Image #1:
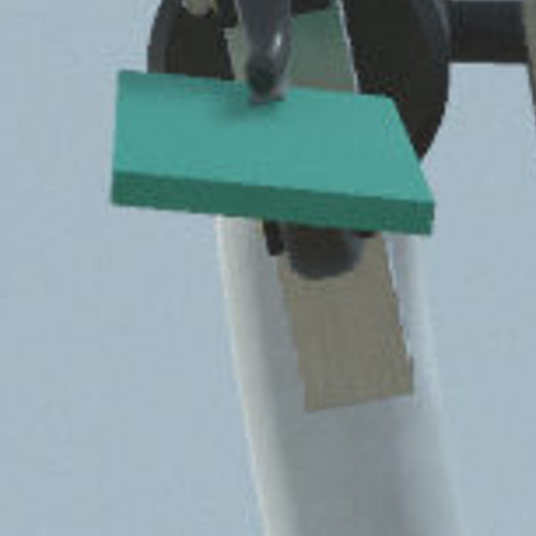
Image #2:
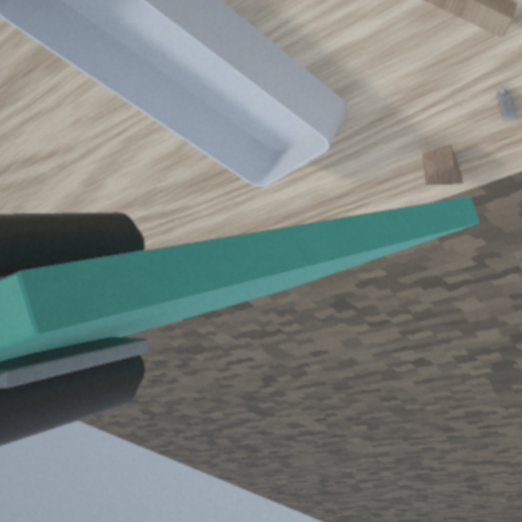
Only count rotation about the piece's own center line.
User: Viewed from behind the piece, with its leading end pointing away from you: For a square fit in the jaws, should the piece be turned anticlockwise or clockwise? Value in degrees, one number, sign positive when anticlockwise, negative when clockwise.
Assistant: -18
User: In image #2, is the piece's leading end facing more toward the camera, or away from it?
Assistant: Away
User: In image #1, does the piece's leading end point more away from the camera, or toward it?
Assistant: Toward
